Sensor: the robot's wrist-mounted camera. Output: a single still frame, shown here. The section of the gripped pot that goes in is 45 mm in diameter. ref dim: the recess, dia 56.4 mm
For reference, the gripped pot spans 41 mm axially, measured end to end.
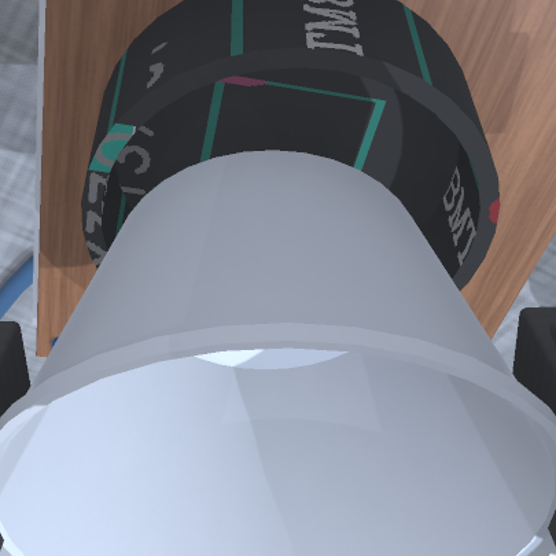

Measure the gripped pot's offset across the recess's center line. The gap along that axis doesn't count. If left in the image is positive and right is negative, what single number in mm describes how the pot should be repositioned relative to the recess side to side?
-3.5 mm

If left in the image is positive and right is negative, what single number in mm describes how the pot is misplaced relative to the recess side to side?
+3.5 mm

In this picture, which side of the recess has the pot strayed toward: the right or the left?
It has strayed toward the left.

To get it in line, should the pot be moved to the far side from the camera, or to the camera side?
To the camera side, 2.4 mm.

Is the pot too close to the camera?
No.

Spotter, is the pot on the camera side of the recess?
No
